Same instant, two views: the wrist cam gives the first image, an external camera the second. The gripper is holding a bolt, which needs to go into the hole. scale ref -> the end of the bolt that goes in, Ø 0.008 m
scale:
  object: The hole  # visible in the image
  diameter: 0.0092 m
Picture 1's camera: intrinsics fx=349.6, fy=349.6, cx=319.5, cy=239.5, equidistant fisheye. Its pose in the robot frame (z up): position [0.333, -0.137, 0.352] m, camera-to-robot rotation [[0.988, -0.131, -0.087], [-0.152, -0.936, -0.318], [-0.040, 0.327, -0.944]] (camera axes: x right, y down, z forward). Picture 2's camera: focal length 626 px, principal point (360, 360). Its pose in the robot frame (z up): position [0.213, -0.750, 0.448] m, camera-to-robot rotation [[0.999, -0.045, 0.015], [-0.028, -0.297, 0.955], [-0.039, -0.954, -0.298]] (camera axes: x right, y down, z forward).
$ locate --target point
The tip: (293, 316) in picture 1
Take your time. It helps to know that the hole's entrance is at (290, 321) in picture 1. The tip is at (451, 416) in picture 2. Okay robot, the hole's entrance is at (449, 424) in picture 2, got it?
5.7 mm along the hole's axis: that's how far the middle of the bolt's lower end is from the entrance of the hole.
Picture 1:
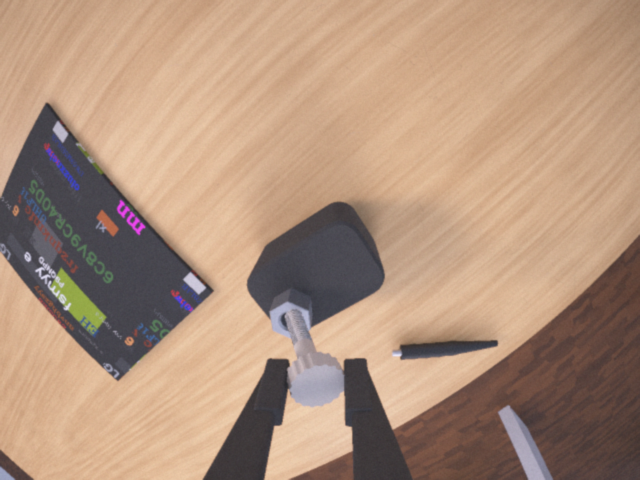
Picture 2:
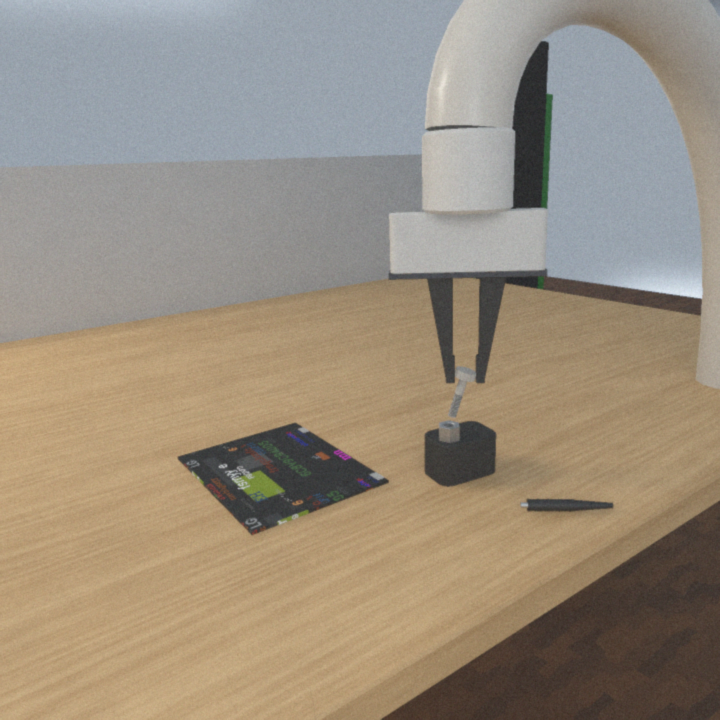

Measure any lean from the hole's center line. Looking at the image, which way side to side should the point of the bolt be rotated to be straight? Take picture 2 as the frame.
Right

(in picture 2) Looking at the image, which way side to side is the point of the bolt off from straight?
Left

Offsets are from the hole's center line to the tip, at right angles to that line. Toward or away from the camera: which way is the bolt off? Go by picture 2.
Away from the camera

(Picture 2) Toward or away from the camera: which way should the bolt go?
Toward the camera

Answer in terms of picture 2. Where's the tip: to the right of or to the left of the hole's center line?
right
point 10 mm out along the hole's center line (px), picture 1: (287, 333)
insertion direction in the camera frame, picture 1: [0.04, -0.33, 0.94]
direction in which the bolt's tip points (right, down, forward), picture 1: [-0.24, -0.32, 0.92]
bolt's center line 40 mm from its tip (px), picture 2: (464, 376)
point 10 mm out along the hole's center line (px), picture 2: (449, 414)
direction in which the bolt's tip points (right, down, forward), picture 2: [-0.24, 0.92, 0.32]
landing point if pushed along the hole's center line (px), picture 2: (451, 421)
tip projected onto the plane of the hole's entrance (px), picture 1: (295, 309)
